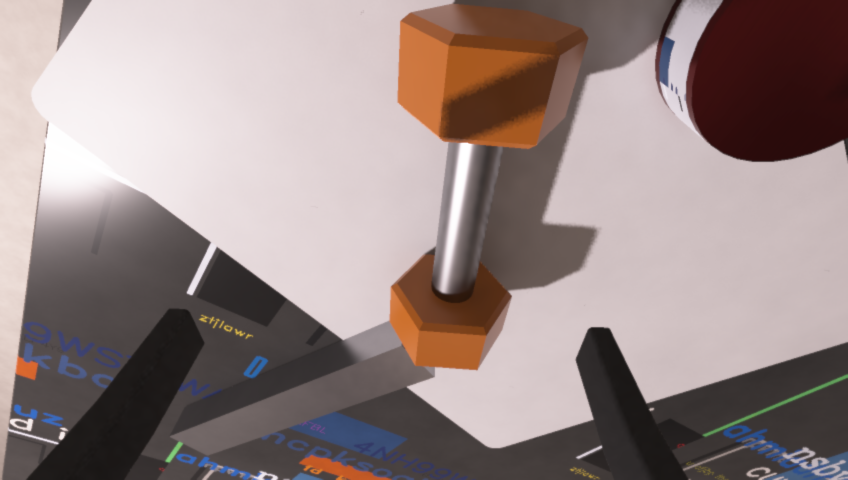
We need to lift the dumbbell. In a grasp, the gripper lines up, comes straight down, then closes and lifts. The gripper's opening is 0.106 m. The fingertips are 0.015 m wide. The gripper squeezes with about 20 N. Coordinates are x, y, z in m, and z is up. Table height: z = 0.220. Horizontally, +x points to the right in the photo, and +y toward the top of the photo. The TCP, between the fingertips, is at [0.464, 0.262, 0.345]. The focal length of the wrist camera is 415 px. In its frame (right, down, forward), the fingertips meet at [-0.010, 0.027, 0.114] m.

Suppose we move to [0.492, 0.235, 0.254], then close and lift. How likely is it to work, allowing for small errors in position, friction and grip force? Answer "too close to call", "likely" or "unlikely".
too close to call
